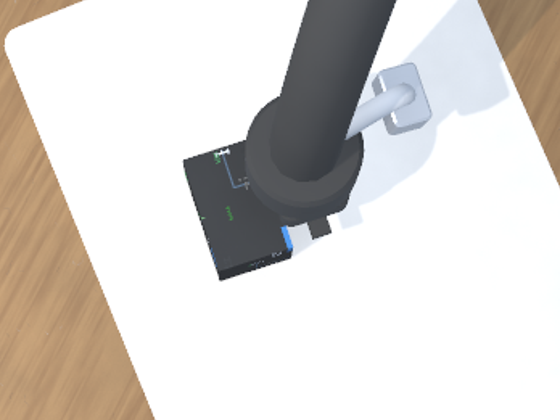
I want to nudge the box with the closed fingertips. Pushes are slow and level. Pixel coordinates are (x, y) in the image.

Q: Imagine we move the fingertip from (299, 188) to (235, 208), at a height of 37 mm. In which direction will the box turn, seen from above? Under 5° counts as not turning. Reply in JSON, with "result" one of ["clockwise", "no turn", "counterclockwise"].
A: {"result": "no turn"}
